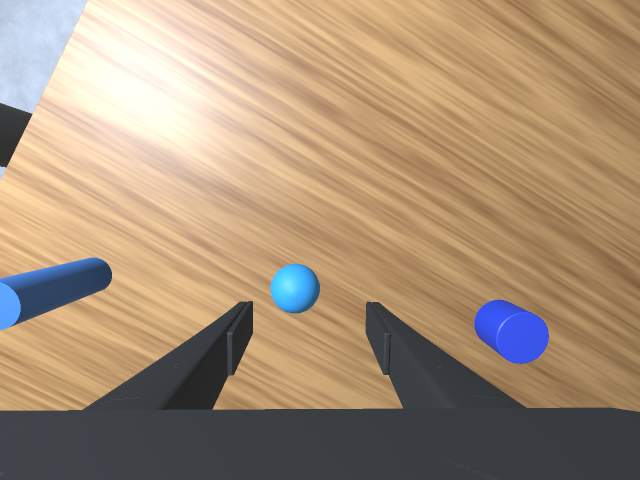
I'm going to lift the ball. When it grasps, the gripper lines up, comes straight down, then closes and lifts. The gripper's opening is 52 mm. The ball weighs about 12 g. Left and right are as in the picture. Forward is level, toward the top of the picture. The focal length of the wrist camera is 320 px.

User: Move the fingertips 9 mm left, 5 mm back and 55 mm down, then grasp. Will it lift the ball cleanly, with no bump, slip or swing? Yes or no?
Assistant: No
